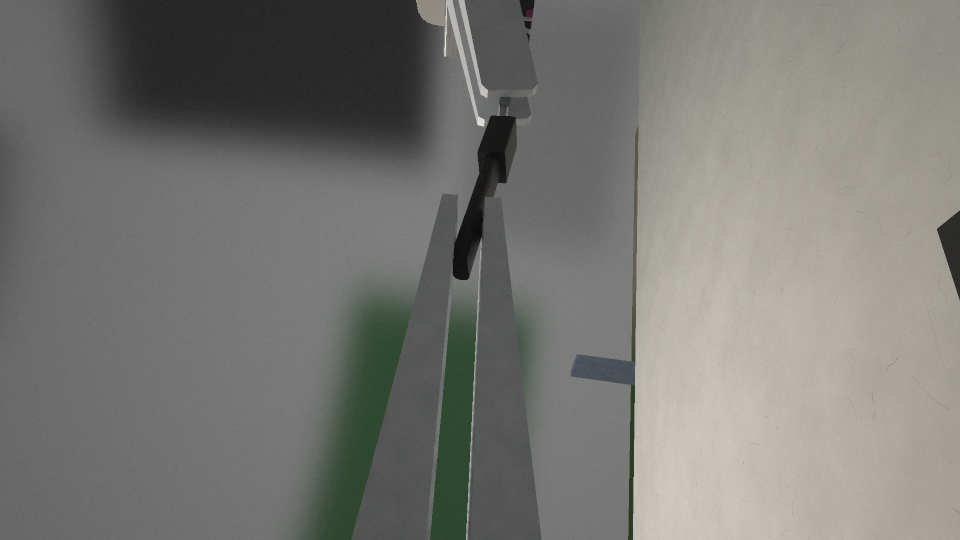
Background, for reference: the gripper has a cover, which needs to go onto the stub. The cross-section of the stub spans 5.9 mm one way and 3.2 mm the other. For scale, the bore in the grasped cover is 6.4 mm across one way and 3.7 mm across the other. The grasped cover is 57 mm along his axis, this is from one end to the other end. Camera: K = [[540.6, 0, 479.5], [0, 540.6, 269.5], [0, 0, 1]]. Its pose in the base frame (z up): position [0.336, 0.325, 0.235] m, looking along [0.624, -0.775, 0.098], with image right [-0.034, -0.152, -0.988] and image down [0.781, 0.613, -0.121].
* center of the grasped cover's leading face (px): (504, 131)
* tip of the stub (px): (502, 113)
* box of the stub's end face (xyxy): [498, 106, 507, 120]
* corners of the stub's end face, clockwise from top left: (500, 106), (507, 107), (505, 120), (498, 120)
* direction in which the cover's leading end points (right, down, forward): [0.21, -0.72, 0.66]
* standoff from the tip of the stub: 10.9 mm
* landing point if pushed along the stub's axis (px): (507, 111)

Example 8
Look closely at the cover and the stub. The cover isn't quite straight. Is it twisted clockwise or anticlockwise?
anticlockwise

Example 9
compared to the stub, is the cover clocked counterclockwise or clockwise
counterclockwise

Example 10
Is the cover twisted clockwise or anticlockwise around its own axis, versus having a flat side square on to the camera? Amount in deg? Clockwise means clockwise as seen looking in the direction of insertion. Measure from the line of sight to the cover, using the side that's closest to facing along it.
anticlockwise, 19°

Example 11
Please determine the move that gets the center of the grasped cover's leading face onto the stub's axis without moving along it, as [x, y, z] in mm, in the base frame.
[1.1, -0.1, 1.3]

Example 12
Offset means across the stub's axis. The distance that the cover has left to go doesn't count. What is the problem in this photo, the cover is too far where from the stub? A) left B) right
B

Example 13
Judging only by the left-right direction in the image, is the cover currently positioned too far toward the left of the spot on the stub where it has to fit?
No

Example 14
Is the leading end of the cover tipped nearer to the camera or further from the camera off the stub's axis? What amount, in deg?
0°

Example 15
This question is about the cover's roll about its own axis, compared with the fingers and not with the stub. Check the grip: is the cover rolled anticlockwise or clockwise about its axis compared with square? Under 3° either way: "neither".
anticlockwise

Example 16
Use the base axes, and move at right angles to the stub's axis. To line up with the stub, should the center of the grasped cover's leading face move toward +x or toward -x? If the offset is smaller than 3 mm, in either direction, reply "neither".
neither

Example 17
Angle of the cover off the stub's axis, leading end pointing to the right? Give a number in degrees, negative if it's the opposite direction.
5

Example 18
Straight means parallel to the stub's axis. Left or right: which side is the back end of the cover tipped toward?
Left

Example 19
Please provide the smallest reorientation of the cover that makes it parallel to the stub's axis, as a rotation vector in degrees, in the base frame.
[-5, 1, -1]

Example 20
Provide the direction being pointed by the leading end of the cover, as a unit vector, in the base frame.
[-0.16, -0.99, -0.05]
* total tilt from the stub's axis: 5°
